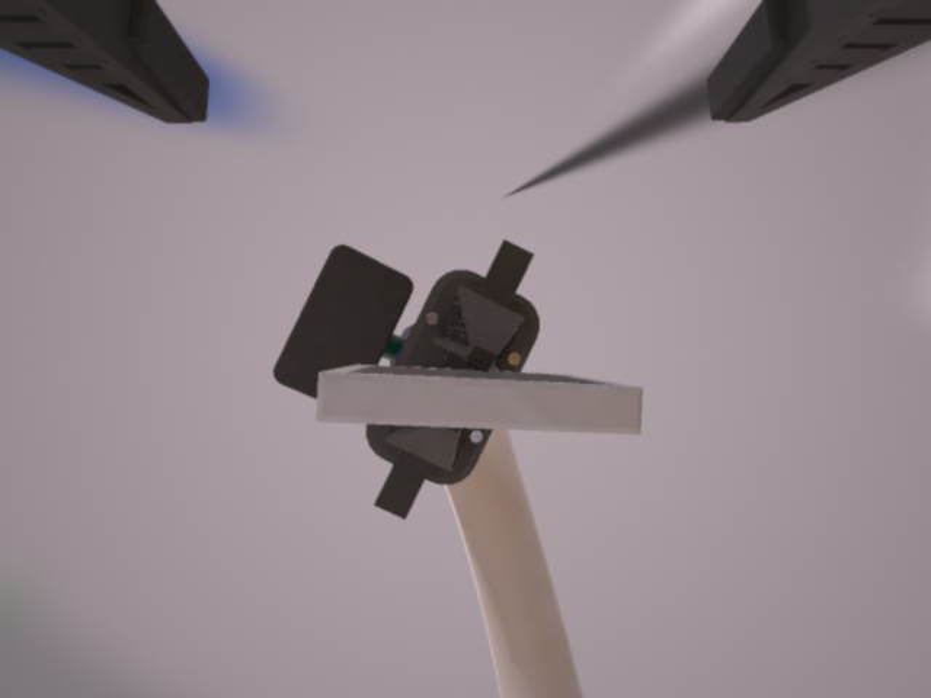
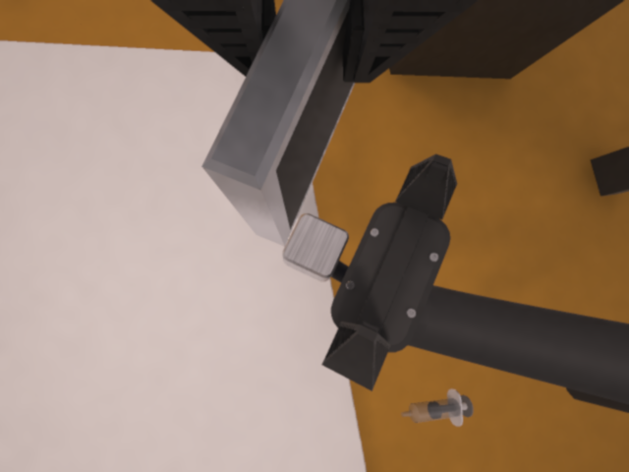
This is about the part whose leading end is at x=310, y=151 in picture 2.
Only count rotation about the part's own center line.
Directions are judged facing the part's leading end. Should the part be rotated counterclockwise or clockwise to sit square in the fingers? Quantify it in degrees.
23° clockwise

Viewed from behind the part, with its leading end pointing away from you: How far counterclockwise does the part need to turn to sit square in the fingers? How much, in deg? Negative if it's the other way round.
23

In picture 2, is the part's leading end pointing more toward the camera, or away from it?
Away
